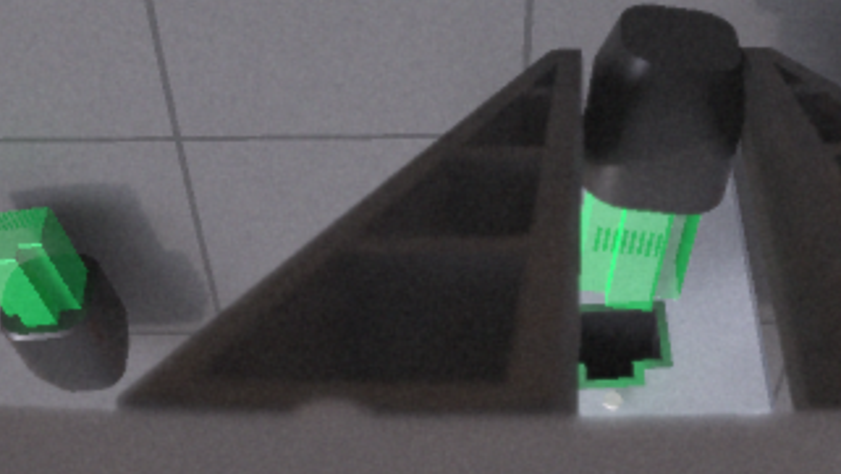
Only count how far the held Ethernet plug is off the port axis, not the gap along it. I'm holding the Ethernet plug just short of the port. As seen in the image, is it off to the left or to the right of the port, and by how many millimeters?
To the right, 1.9 mm
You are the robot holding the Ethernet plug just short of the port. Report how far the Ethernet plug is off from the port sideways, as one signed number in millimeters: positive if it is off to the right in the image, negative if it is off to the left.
+1.9 mm
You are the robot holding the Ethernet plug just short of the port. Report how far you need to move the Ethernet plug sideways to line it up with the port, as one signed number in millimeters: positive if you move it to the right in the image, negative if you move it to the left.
-1.9 mm
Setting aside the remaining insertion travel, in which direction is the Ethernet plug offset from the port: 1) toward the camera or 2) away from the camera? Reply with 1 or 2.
2
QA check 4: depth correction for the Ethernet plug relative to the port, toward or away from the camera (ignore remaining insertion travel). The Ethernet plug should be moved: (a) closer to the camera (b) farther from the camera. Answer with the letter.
a
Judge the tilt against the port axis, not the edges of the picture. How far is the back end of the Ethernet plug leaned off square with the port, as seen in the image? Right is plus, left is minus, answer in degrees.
7°
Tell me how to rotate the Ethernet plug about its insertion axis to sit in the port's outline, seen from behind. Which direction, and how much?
Counterclockwise, 4 degrees
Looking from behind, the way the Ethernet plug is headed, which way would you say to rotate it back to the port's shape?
Counterclockwise.
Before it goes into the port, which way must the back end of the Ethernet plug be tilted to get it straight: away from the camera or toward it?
The back end must be tilted 12° toward the camera.
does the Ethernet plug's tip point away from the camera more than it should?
no
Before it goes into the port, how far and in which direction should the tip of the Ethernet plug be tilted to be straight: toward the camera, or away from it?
12° away from the camera
